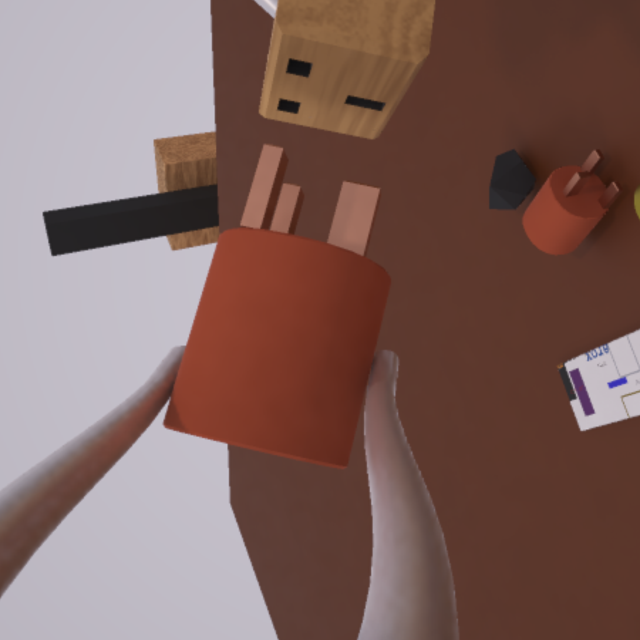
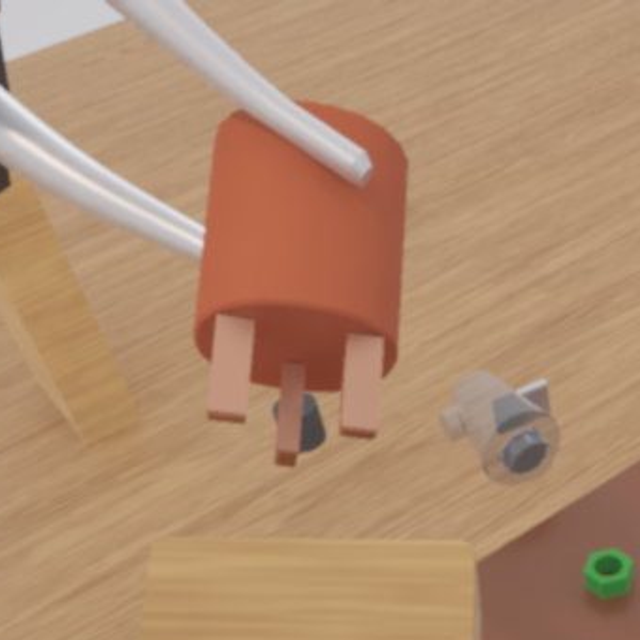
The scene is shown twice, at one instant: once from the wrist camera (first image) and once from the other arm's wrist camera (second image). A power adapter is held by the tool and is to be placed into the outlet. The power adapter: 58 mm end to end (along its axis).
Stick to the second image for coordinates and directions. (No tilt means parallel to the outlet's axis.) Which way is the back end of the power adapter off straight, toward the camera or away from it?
Toward the camera, by 7°.
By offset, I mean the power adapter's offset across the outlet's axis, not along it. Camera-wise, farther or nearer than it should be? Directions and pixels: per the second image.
Farther
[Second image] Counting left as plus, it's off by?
10.8 mm
